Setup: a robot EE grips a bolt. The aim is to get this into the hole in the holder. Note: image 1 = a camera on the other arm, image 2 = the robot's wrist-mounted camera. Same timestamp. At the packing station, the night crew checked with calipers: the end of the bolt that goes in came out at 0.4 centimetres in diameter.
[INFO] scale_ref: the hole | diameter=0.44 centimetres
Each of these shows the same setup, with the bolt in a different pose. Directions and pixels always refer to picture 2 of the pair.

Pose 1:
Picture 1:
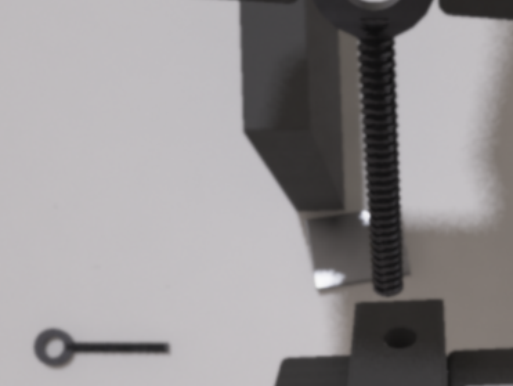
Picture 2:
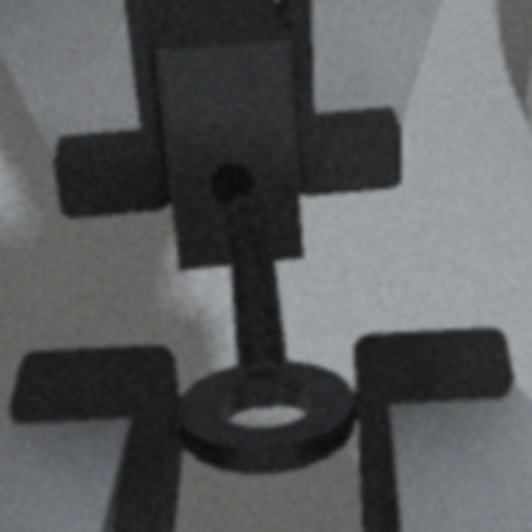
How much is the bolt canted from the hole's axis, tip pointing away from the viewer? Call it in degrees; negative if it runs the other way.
1.3

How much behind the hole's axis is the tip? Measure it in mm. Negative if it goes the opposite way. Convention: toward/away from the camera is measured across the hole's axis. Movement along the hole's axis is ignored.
-0.4

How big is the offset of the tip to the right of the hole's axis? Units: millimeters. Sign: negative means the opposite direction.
1.0

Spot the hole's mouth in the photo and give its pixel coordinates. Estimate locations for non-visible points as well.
(231, 185)

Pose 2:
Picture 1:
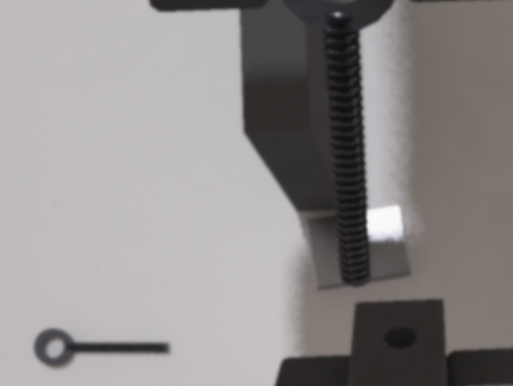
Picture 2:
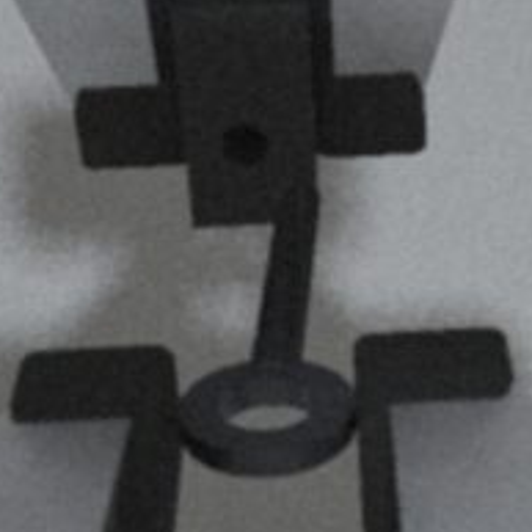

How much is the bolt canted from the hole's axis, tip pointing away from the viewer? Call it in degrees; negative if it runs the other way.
1.4

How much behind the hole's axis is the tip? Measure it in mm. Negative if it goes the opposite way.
0.9

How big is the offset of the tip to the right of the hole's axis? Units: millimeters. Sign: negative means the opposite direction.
5.2

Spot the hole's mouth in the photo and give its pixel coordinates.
(245, 146)

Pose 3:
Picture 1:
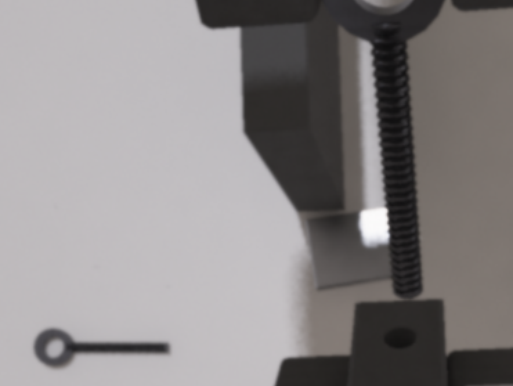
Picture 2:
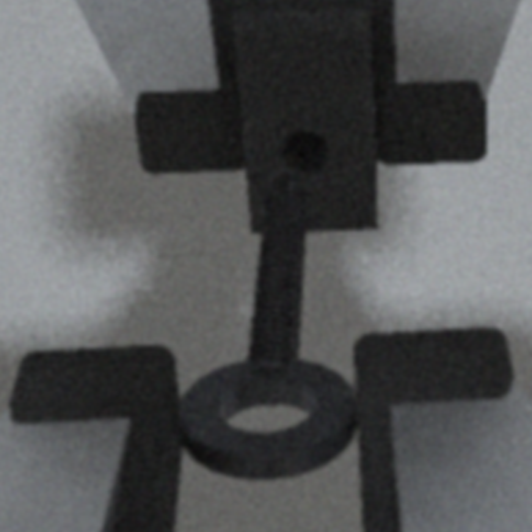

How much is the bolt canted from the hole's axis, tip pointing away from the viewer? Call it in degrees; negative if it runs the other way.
0.0

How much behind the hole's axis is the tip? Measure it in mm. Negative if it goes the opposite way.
0.2

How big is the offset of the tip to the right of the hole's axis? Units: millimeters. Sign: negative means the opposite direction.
-1.4

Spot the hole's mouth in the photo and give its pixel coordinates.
(305, 152)

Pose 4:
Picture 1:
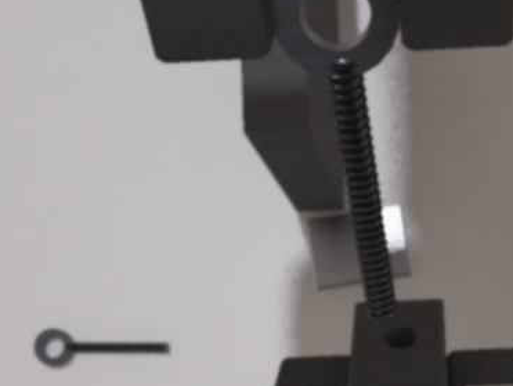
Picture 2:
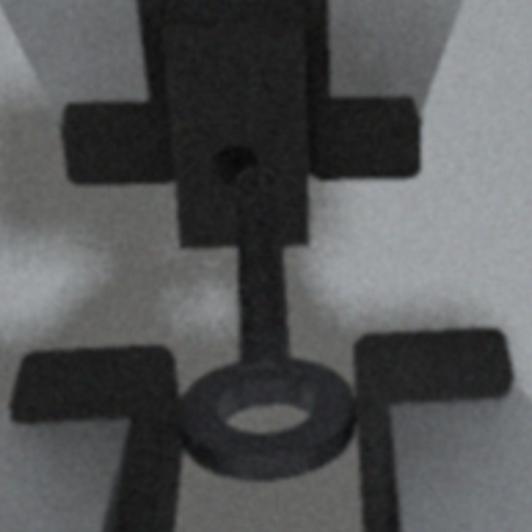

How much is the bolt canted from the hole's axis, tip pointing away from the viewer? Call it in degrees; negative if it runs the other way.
-0.2

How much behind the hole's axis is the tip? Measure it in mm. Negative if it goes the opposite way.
-0.3

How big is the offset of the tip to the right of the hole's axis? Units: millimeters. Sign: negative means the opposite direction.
2.0

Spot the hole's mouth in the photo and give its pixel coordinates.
(236, 167)

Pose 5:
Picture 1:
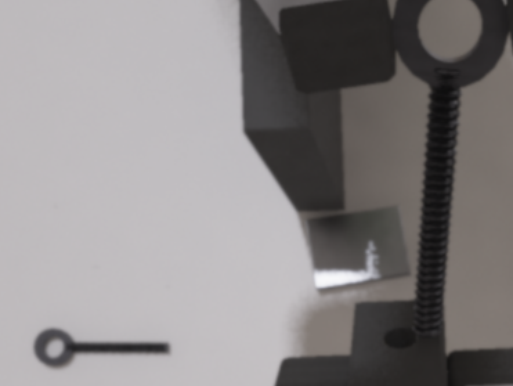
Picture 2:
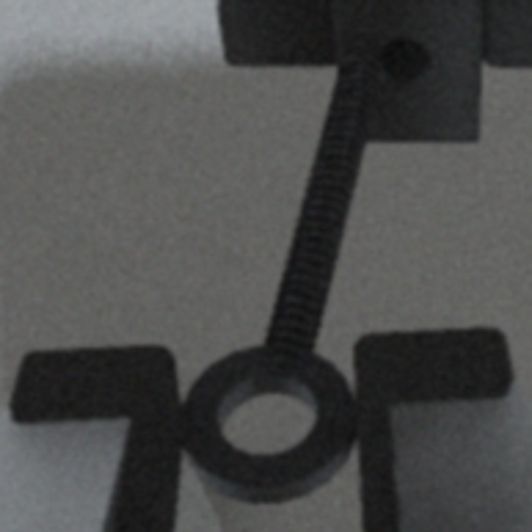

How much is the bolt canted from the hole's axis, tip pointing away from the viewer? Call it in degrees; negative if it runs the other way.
-11.5

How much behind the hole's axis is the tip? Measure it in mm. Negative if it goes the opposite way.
0.7

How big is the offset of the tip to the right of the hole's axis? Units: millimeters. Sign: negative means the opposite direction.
-3.4

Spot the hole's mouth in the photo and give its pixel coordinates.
(403, 61)
